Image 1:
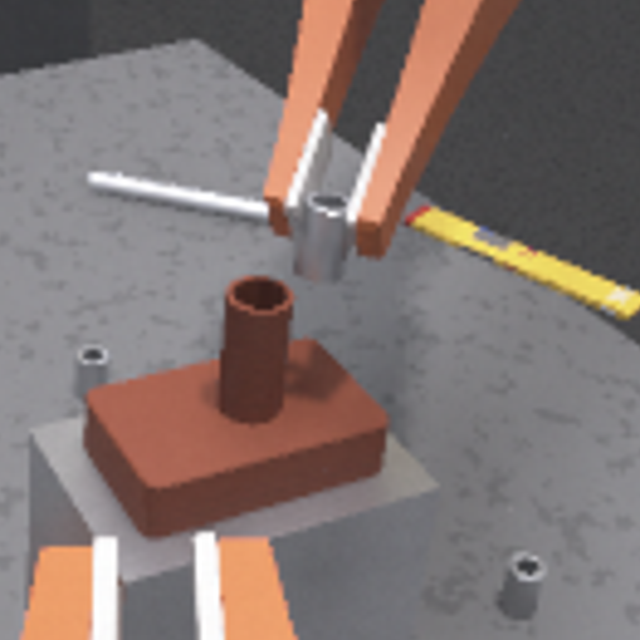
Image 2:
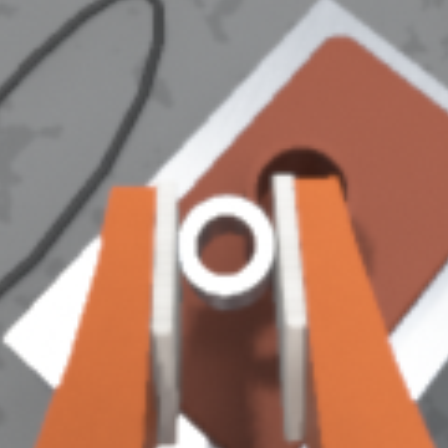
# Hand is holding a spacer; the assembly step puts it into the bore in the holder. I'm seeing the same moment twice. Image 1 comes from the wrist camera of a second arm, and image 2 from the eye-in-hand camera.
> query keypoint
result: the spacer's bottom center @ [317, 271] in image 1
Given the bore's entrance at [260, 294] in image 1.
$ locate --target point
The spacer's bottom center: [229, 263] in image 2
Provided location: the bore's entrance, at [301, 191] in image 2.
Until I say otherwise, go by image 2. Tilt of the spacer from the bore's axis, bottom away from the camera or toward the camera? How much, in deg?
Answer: 6° away
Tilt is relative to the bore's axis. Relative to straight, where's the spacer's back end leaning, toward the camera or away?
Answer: It's leaning toward the camera.
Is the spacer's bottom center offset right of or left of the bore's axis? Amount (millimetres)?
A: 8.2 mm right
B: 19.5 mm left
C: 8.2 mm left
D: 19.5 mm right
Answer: C
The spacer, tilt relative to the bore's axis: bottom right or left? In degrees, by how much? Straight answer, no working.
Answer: 1° right
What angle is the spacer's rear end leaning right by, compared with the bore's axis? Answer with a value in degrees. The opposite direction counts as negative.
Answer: -1
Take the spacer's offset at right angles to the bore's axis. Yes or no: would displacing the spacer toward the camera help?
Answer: No
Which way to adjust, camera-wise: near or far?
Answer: Far.
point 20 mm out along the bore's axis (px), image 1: [268, 209]
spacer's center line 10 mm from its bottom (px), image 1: [325, 228]
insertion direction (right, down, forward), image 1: [-0.09, 0.85, 0.53]
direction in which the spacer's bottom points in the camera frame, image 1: [-0.15, 0.89, 0.44]
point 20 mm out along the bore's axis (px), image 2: [309, 139]
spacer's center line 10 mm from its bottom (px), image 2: [227, 252]
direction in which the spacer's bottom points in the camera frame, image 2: [-0.06, 0.35, 0.94]
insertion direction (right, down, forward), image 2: [-0.07, 0.45, 0.89]
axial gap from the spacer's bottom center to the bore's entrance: 2.8 mm
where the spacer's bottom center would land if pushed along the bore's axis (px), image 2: [229, 269]
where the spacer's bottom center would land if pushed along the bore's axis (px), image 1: [316, 283]
